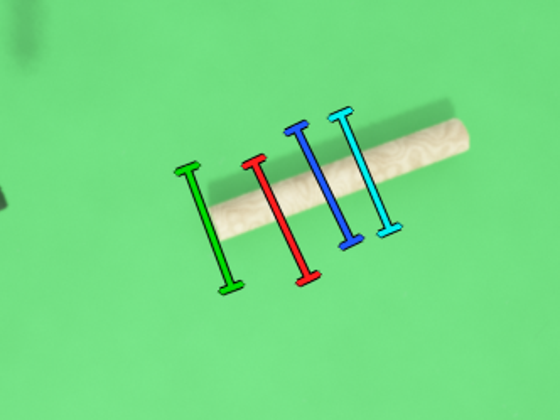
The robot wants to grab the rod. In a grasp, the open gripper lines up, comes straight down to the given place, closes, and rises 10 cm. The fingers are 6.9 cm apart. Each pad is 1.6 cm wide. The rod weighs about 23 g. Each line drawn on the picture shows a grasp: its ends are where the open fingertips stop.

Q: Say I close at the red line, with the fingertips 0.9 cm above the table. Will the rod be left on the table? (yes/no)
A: no
